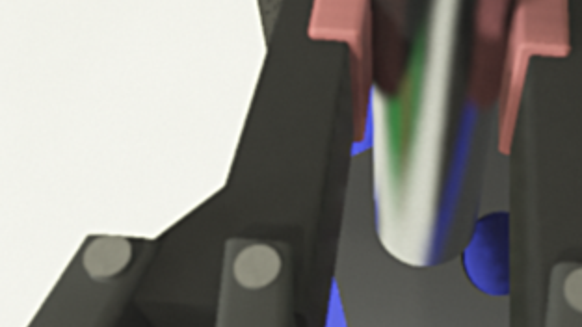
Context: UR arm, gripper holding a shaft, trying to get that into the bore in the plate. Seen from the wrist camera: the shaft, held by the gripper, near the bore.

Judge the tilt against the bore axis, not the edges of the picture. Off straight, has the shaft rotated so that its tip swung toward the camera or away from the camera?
Away from the camera
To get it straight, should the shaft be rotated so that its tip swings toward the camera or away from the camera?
Toward the camera
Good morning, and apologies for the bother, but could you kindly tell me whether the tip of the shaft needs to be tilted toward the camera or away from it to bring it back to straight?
Toward
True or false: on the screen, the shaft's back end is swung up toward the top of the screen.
True
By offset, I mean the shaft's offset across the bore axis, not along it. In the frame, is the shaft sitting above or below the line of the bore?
Above
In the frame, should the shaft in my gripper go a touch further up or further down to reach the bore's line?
down
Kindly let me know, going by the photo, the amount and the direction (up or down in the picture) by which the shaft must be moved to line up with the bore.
Down, 1.2 mm
